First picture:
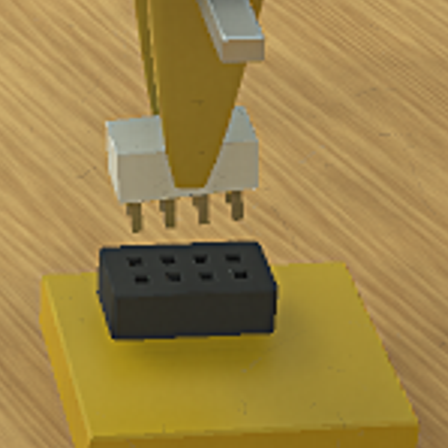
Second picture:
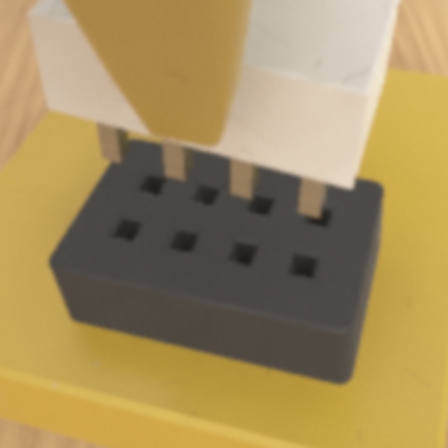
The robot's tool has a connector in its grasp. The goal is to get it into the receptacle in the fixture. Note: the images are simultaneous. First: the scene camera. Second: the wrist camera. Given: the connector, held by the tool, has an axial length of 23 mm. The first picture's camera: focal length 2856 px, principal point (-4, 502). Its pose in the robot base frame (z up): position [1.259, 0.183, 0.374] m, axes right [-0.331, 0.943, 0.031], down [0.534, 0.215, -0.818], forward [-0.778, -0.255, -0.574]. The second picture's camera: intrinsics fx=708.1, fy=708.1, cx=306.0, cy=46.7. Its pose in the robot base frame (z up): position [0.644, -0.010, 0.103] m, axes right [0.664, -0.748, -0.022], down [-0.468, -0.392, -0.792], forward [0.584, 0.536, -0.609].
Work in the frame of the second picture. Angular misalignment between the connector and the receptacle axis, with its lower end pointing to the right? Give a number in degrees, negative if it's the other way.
-5

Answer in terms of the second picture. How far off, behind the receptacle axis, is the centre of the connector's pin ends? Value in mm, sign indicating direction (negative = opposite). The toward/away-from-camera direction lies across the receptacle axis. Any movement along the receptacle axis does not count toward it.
-1.6

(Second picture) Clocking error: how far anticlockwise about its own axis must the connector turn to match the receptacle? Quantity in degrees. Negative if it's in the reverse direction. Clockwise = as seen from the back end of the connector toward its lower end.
1

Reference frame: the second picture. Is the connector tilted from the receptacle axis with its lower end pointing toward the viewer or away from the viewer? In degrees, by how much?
away, 3°

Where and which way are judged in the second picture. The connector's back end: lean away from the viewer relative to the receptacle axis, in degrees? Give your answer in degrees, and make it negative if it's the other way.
-3
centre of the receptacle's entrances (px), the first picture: (188, 267)
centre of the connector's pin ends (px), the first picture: (184, 215)
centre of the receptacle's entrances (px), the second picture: (223, 220)
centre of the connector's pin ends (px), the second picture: (223, 154)
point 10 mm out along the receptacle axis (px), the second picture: (215, 169)
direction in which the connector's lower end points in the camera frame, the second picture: [-0.07, 0.77, 0.63]
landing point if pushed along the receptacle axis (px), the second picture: (233, 228)
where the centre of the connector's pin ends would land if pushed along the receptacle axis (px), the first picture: (180, 266)

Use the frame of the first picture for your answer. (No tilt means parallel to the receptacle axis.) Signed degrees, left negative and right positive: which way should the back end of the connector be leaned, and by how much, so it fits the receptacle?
+6°
